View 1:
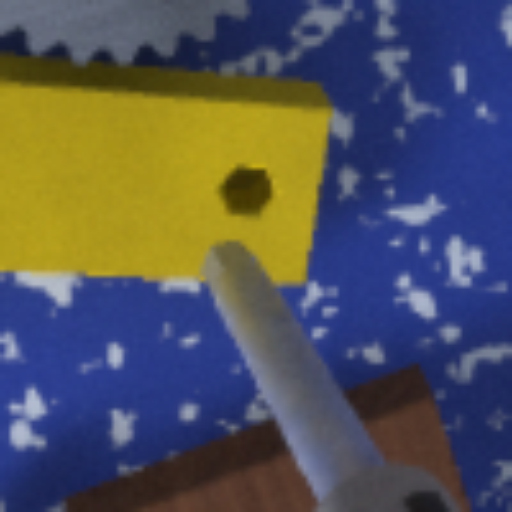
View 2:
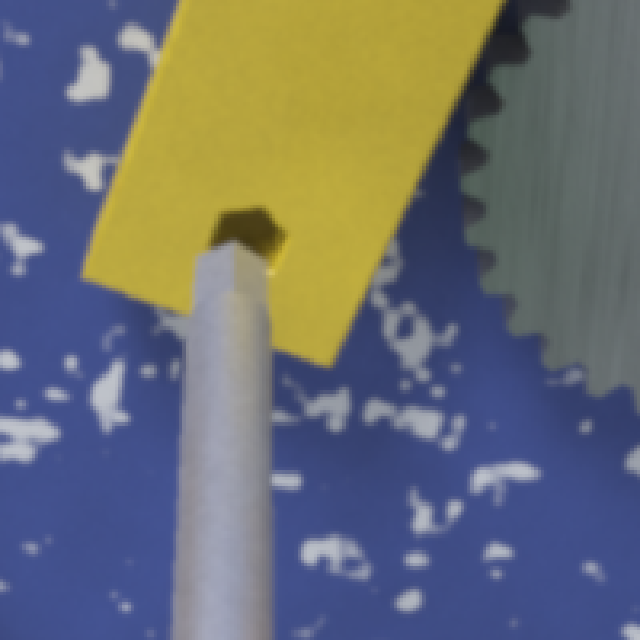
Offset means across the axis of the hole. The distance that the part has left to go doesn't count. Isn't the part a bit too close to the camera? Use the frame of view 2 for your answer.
Yes
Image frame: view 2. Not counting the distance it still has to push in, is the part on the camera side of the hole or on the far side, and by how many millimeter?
On the camera side, 6 mm.
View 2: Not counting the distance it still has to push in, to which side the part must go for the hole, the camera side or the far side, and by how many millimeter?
To the far side, 6 mm.
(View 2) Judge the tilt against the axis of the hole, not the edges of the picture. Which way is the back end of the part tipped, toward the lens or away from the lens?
Away from the lens
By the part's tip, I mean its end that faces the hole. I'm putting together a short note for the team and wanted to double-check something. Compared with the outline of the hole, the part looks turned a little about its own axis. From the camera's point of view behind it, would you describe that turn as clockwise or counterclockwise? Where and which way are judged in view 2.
Counterclockwise
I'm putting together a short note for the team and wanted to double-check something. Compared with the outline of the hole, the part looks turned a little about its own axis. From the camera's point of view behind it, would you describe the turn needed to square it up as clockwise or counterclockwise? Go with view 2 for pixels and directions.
Clockwise
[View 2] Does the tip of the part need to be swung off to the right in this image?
Yes.
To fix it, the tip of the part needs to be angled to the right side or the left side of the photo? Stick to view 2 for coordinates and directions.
It needs to be angled to the right side.
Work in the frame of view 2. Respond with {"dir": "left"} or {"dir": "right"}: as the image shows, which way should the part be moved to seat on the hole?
{"dir": "right"}
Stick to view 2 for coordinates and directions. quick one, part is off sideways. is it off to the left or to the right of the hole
to the left
